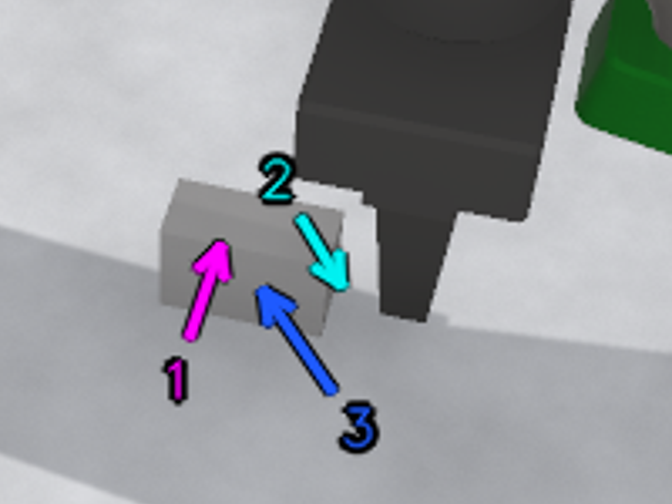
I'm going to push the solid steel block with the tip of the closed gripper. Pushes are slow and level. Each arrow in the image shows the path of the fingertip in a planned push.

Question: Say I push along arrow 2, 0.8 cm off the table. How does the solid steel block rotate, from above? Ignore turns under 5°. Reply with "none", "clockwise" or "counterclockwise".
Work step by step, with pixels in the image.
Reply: The push goes from [301, 219] to [341, 284].
In the image, it goes mostly down.
The center of mass is at [250, 258]. Projected to the push's height, it's at [249, 277].
The push's line passes right of the center of mass.
Pushing down, right of the center of mass, turns it clockwise.
Answer: clockwise
